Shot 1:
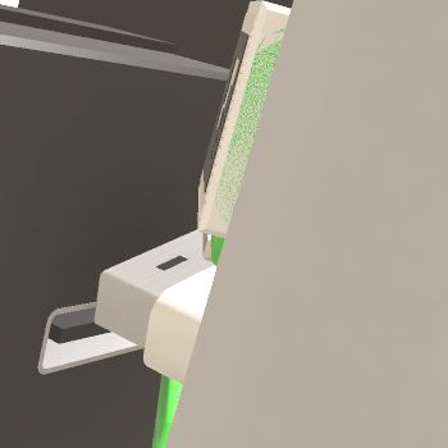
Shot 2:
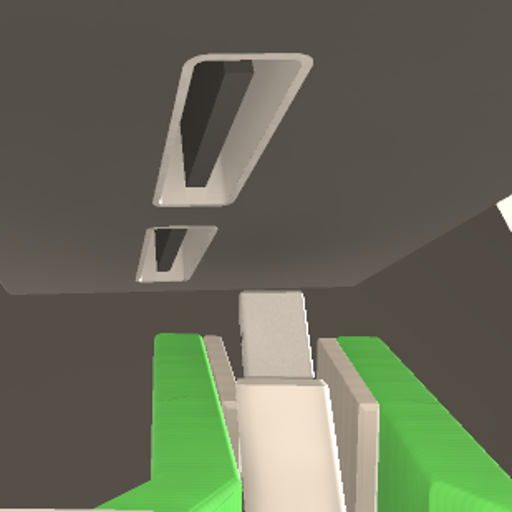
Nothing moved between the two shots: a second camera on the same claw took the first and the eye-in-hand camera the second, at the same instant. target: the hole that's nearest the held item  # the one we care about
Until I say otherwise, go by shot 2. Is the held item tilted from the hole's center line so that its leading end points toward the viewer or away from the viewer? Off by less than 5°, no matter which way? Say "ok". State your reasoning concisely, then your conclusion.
If it were straight, the held item would be seen about 82° from end-on
It's seen about 84° from end-on
Its rear end leans 84 - 82 = 2° away from the viewer, so its leading end points toward the viewer
=> ok
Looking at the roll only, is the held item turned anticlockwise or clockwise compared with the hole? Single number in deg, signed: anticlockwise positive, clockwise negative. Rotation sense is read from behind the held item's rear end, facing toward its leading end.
11
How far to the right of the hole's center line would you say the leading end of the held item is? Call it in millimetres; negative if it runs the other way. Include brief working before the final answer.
Leading end at [265, 305], hole at [170, 258]
Gap along the axis ≈ 7.3 mm
Pushed straight in, it lands at [257, 251]
Its miss has a component of 87.2 px to the right
Scale that way ≈ 6.72 px/mm
Offset = 87.2 / 6.72 = 13.0 mm
=> 13.0
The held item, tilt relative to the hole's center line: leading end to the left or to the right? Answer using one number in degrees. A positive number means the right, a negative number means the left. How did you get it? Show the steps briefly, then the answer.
Leading end at [265, 305]
20 mm back along its center line: [284, 483]
If it were straight, that would be at [292, 484]
The difference has a component of 7.9 px to the left
At about 8.23 px/mm, that's 7.9 / 8.23 = 1.0 mm
Its rear end leans asin(1.0 / 20) = 3° that way, so its leading end points to the right
=> 3
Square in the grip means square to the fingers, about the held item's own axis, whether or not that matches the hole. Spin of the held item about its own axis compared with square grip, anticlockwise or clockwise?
anticlockwise
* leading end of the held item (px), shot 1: [173, 261]
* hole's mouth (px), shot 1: [126, 325]
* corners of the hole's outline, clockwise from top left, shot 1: [52, 315], [196, 288], [185, 332], [41, 369]
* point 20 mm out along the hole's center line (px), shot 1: [238, 379]
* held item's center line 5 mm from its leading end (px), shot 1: [203, 274]
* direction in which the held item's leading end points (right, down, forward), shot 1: [-0.82, -0.36, 0.46]
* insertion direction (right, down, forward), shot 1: [-0.79, -0.33, 0.51]
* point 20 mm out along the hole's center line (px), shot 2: [182, 416]
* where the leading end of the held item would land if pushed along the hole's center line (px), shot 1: [133, 244]
